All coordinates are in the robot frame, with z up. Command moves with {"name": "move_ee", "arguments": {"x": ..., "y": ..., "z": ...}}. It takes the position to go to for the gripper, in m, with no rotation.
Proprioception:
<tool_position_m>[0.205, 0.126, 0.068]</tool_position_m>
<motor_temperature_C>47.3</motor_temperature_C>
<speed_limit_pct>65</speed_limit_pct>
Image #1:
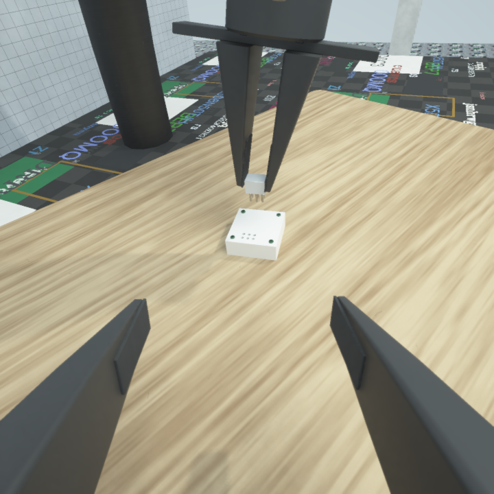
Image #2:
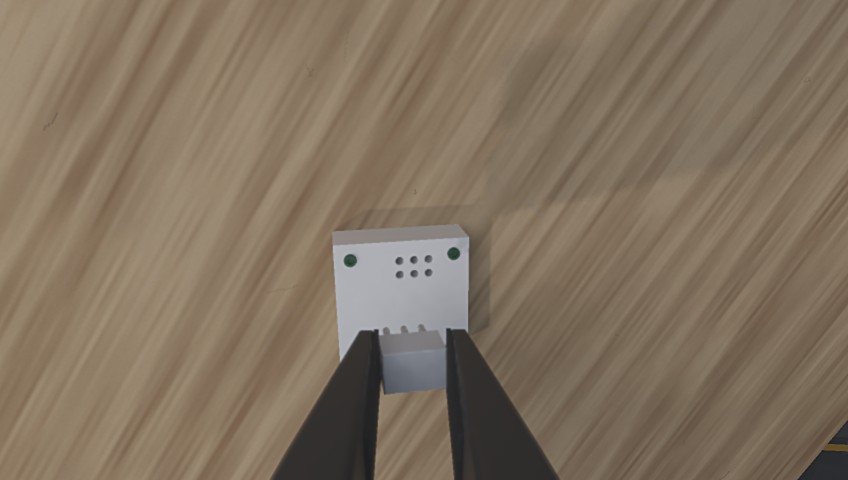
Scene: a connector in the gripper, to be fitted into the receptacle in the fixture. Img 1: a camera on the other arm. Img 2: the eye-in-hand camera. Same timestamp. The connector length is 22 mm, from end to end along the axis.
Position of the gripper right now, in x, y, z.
[0.205, 0.126, 0.068]
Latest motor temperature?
47.3 C
